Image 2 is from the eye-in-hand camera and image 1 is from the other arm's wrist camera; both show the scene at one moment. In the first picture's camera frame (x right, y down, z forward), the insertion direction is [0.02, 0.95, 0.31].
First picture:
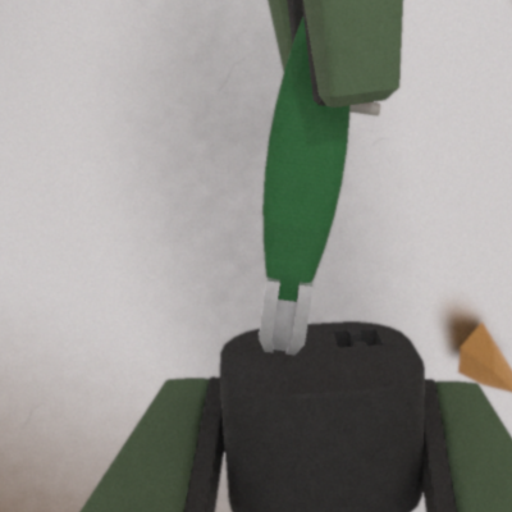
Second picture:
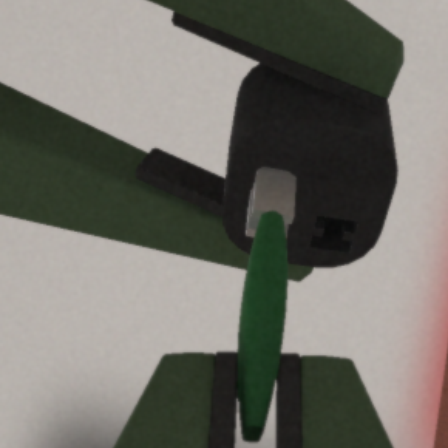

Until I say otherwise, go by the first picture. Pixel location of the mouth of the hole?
(357, 337)

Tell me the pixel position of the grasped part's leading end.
(279, 347)

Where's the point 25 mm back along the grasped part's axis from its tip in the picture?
(312, 114)

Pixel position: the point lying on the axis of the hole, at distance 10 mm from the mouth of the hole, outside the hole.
(356, 259)

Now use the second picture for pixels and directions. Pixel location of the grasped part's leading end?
(273, 178)

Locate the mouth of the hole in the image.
(333, 234)

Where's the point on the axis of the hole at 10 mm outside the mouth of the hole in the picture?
(335, 284)

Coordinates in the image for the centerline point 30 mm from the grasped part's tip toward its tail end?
(256, 385)

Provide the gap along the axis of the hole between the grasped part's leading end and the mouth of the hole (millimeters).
3.2 mm

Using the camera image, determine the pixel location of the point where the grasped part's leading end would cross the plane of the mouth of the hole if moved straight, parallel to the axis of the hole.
(273, 163)

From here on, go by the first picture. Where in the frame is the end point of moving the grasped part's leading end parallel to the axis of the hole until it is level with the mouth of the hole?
(281, 375)

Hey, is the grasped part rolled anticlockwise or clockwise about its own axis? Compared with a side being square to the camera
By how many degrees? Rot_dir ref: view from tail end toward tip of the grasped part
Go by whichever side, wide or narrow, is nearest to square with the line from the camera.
Anticlockwise, 3 degrees

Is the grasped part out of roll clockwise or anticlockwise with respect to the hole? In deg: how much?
Clockwise, 3 degrees

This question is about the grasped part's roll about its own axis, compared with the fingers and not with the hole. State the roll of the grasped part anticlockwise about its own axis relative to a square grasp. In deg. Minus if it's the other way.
-11

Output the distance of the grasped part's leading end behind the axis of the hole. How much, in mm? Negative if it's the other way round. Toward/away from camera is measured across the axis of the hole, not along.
-10.7

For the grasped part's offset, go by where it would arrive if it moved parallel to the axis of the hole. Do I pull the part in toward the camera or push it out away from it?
Push it out away from the camera, 10.7 mm.

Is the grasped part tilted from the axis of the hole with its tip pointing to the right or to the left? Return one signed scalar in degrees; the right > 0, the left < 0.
-10

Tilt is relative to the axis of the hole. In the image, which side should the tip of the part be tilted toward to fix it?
Right

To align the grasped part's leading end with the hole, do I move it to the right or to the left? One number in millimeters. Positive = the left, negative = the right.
-9.0

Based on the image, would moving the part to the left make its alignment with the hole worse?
Yes

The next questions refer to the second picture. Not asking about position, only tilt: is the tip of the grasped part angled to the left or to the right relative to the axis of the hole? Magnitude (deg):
Right, 2 degrees

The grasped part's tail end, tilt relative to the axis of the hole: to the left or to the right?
Left

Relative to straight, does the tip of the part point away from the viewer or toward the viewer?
toward

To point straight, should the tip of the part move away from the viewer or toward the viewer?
away
